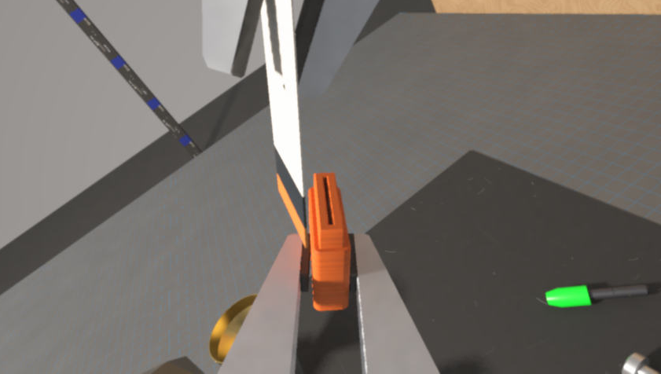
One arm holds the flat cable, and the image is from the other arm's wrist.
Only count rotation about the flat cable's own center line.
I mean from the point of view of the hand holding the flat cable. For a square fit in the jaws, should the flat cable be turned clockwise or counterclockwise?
Clockwise
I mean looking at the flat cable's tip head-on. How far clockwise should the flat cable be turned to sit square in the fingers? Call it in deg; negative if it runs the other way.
-12
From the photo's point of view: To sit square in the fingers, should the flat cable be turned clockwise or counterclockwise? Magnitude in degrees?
Clockwise, 12°
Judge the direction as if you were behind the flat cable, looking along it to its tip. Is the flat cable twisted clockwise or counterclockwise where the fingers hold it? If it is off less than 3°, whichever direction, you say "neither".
Counterclockwise
